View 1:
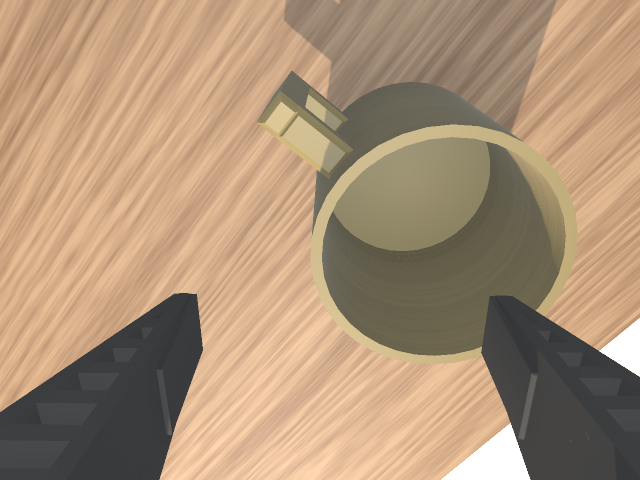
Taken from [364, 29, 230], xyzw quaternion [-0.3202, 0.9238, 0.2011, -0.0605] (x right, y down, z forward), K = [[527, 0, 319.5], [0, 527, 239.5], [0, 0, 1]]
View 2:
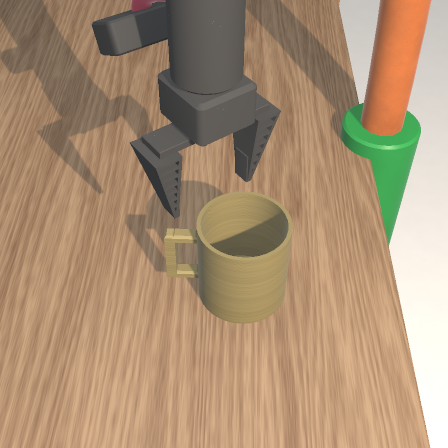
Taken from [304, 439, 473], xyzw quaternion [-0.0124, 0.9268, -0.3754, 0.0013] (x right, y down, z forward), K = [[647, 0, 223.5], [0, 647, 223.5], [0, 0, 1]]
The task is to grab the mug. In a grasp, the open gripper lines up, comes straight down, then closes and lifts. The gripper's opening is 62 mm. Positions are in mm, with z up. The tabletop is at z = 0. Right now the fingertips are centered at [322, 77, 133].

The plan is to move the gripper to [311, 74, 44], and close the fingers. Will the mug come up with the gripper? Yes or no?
Yes

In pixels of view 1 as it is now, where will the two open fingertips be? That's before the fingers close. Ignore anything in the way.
[283, 201] and [449, 202]

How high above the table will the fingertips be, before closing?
44 mm

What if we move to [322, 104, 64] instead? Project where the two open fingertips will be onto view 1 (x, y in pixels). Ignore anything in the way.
[202, 264] and [377, 265]

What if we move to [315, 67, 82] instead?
[276, 220] and [482, 221]

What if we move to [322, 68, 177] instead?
[162, 457] and [620, 463]

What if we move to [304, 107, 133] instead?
[196, 441] and [448, 444]
